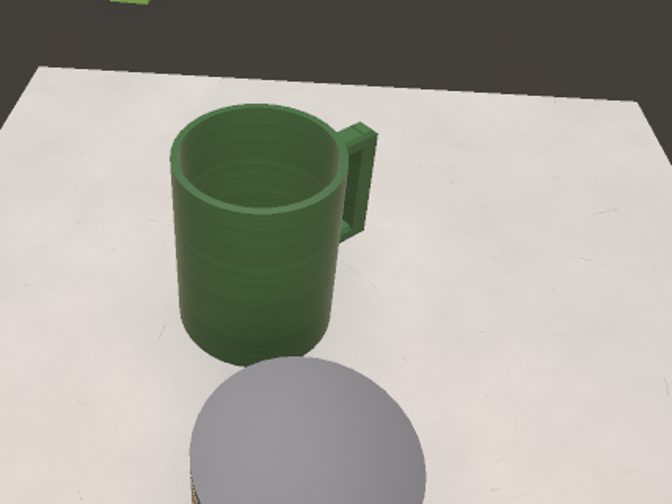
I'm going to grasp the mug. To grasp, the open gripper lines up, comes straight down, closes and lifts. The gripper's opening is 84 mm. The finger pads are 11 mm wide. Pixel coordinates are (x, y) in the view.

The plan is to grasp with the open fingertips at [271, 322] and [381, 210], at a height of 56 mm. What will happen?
It slips out as the fingers close.
